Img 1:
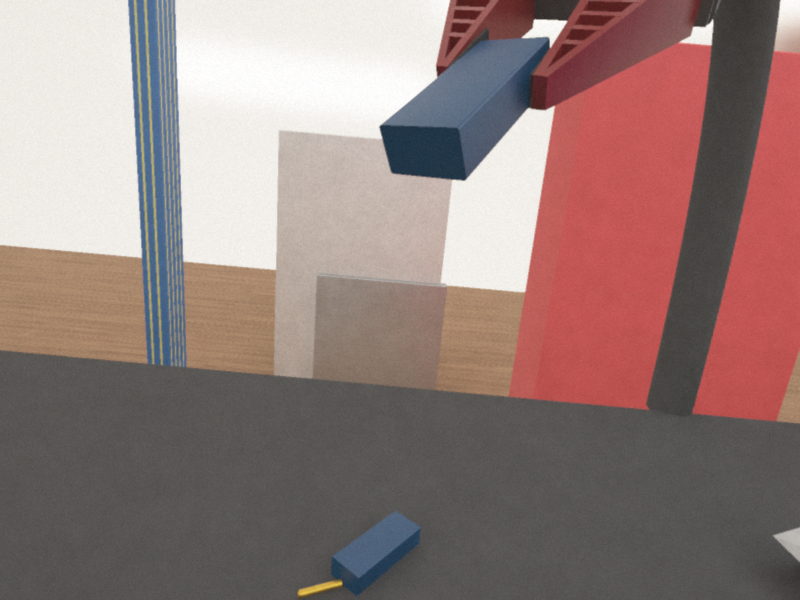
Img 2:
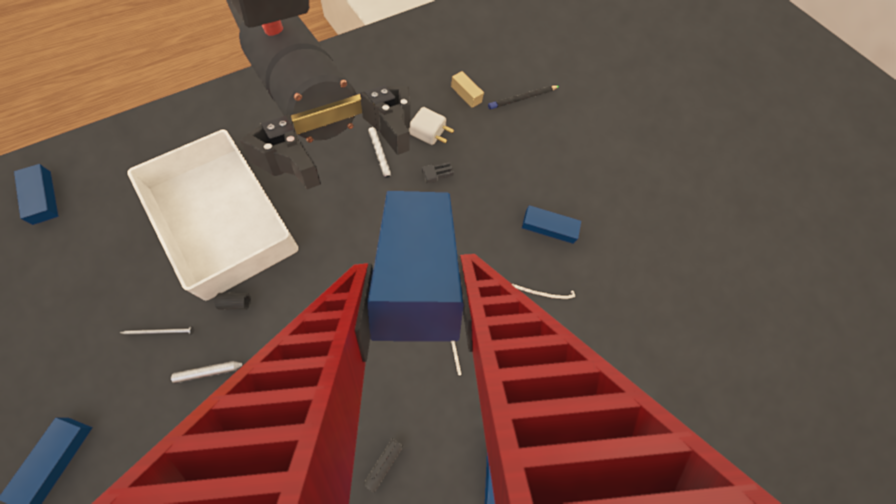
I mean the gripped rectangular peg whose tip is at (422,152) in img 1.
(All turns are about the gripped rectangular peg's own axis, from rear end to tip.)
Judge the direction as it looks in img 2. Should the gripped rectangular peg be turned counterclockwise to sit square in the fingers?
yes
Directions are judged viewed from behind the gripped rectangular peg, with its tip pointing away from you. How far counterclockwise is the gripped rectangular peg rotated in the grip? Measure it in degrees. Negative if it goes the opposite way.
-7.0
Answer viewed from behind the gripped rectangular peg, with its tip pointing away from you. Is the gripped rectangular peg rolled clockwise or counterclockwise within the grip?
clockwise
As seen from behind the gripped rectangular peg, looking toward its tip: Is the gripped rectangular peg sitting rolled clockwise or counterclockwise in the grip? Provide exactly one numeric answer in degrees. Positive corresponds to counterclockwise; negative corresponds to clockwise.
-7.0
